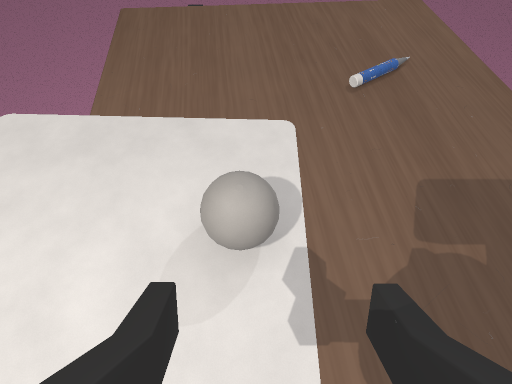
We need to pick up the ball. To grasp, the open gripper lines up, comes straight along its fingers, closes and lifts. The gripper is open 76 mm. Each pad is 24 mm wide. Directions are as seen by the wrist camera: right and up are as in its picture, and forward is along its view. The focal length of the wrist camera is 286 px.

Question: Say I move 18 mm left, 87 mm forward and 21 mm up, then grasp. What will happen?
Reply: The fingers miss it, and close on air.

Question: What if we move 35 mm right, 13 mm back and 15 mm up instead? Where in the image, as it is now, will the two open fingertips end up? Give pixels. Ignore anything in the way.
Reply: [268, 279] and [483, 280]

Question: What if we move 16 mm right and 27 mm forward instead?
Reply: [224, 286] and [379, 287]

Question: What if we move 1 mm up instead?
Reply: [177, 305] and [369, 306]

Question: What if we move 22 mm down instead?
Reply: [177, 363] and [369, 363]

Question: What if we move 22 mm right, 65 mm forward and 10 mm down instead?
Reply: [240, 282] and [362, 282]

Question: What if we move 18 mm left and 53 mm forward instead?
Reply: [171, 270] and [302, 271]

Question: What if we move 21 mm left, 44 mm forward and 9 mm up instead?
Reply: [161, 258] and [300, 260]

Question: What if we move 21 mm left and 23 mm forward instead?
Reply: [146, 288] and [305, 289]
